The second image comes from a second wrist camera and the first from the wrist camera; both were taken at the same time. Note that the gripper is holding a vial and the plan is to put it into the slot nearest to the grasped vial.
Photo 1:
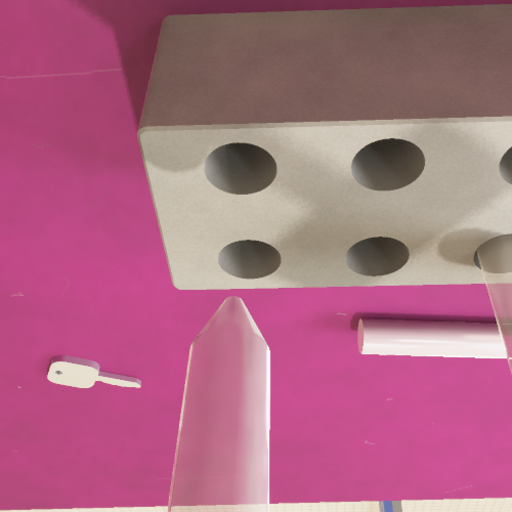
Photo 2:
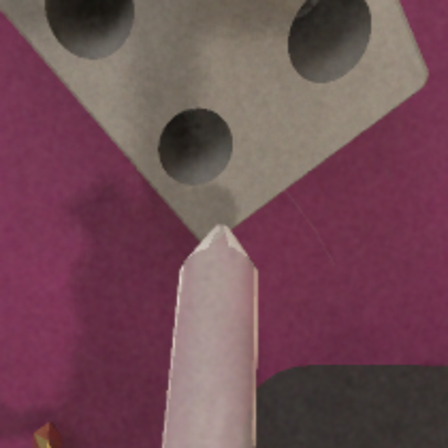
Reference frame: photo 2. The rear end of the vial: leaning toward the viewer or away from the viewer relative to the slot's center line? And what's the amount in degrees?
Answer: away, 4°

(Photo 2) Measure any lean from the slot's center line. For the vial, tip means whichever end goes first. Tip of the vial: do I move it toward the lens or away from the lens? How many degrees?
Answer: Away from the lens, 4°

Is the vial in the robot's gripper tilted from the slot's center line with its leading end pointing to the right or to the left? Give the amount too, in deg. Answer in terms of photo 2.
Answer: right, 11°

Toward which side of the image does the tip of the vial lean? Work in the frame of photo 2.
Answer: Right

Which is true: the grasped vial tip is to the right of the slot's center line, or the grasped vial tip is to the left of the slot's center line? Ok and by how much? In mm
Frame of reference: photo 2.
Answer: right, 1.2 mm

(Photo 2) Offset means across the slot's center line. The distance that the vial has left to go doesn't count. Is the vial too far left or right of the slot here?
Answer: right
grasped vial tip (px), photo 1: [233, 302]
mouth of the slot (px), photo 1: [240, 169]
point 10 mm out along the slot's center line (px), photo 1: [239, 197]
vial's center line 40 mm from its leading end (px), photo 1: [221, 476]
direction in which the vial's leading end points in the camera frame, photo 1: [0.00, -0.52, 0.85]
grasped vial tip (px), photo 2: [221, 232]
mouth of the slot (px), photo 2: [195, 148]
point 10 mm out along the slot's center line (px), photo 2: [200, 167]
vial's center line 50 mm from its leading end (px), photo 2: [210, 419]
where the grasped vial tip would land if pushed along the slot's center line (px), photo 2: [200, 145]
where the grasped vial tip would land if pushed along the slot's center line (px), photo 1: [240, 173]

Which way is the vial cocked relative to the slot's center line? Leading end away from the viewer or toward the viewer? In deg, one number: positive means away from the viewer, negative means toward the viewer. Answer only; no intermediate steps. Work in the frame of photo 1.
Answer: +12

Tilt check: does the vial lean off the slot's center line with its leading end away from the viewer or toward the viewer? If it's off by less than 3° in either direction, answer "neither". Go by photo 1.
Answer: away
